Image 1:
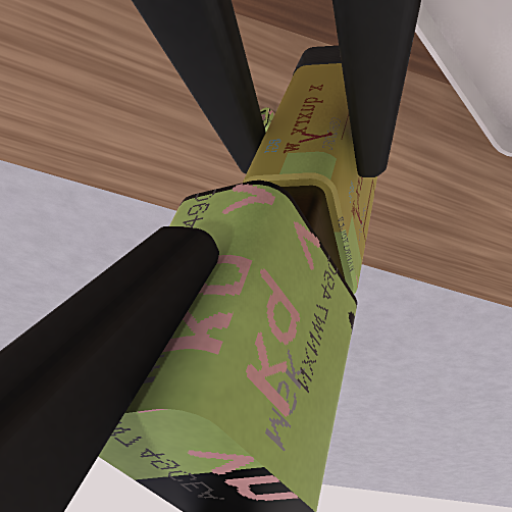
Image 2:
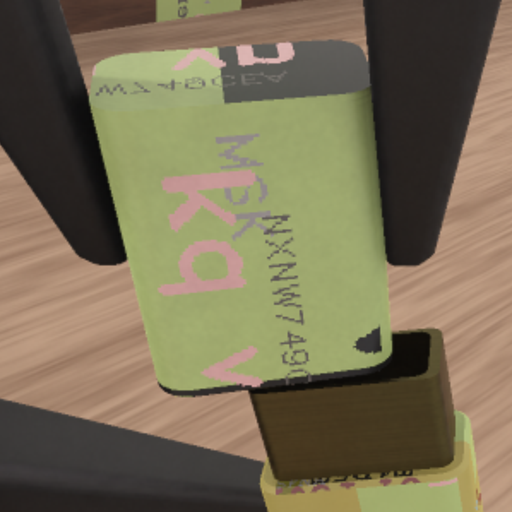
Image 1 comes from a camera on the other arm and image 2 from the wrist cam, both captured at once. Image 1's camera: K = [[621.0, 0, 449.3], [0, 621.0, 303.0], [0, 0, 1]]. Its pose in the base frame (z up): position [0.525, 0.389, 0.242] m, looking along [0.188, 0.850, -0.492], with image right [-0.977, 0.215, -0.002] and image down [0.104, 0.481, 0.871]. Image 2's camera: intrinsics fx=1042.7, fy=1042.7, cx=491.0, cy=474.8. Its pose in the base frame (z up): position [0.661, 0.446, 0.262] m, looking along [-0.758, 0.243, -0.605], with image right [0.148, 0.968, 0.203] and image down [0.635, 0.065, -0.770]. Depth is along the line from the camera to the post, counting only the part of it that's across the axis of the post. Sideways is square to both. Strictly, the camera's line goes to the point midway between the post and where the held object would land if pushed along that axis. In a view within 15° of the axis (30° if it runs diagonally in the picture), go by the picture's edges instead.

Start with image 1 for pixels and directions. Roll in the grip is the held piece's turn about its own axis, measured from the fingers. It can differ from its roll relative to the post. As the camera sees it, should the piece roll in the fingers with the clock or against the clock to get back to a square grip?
with the clock

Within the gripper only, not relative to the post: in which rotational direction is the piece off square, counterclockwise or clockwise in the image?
Counterclockwise

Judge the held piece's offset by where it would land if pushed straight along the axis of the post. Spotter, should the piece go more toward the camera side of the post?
No

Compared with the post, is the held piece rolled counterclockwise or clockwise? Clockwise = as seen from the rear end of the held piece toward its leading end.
counterclockwise

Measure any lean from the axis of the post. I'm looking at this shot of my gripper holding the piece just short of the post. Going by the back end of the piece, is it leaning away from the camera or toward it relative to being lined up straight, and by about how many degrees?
Away from the camera, 7°

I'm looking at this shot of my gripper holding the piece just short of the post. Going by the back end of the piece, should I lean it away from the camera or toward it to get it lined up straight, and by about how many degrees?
Toward the camera, 7°

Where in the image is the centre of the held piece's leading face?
[275, 260]

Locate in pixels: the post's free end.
[286, 296]

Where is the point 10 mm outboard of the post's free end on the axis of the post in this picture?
[270, 348]

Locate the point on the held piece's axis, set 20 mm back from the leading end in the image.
[232, 391]

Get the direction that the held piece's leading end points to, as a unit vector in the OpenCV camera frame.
[0.05, -0.76, 0.65]

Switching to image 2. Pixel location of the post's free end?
[347, 360]

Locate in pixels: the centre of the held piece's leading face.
[274, 349]

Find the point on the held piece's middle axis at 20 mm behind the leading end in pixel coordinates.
[248, 176]

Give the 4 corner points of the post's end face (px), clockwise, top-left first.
[262, 343], [442, 326], [439, 377], [244, 395]

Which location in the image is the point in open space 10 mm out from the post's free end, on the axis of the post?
[328, 277]

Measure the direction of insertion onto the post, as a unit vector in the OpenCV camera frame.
[0.11, 0.79, 0.60]

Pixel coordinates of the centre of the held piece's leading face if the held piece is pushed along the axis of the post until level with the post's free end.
[278, 362]

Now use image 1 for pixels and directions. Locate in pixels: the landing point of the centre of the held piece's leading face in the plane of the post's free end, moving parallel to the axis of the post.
[278, 251]

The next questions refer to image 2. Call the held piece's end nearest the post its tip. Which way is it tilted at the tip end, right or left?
left

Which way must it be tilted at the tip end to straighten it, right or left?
right
